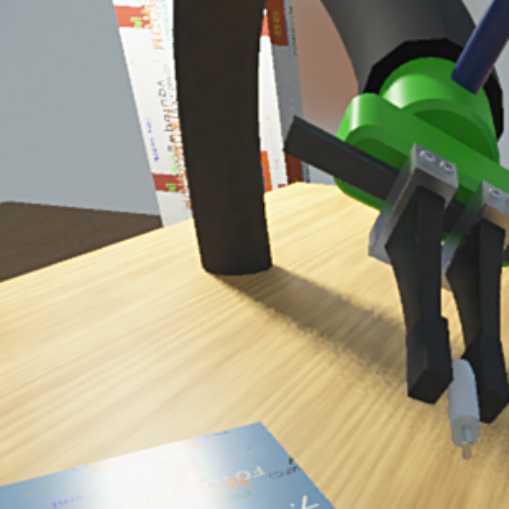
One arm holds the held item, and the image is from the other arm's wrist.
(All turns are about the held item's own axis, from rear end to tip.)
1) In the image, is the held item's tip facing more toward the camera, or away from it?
toward
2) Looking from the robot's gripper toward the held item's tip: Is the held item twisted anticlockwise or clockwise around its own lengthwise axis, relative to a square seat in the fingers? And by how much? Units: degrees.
28° clockwise
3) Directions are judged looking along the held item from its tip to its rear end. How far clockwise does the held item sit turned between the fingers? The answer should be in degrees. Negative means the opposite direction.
-28
